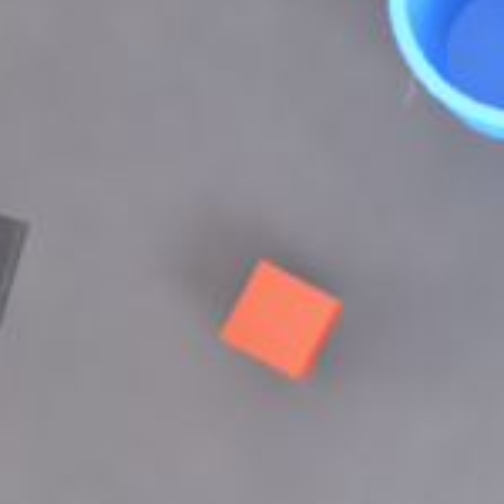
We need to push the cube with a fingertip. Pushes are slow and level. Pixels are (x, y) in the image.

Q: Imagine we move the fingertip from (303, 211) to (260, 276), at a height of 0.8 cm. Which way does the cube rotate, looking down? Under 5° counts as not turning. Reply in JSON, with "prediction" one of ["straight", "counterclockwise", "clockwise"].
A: {"prediction": "counterclockwise"}
